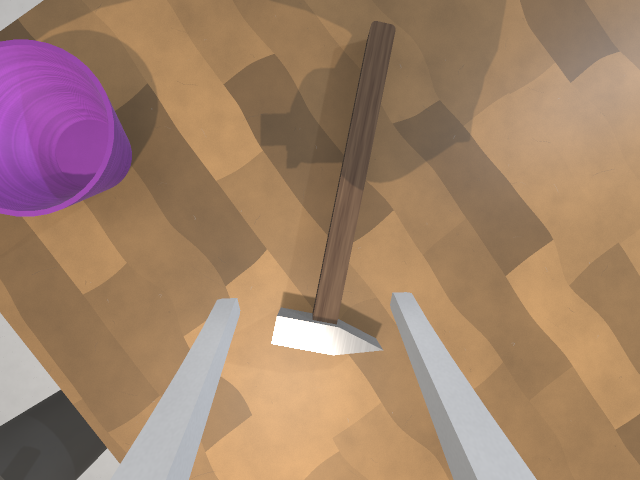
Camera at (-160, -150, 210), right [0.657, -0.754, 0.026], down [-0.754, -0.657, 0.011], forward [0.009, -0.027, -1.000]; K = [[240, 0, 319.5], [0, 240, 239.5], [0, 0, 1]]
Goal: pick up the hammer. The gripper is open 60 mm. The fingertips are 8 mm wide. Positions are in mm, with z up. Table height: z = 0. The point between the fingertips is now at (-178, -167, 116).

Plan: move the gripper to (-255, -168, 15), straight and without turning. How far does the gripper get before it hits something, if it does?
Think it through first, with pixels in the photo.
Path of the gripper's tip: (315, 301) to (253, 341)
Height above the table: 116 mm to 15 mm
After 116 mm, a finger hits the hammer at (295, 341).
Answer: About 116 mm

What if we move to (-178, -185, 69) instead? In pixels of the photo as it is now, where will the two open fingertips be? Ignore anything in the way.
(288, 301) and (389, 298)

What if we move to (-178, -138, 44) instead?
(239, 247) and (326, 245)

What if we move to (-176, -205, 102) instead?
(316, 348) and (447, 342)

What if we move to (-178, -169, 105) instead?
(249, 300) and (387, 295)
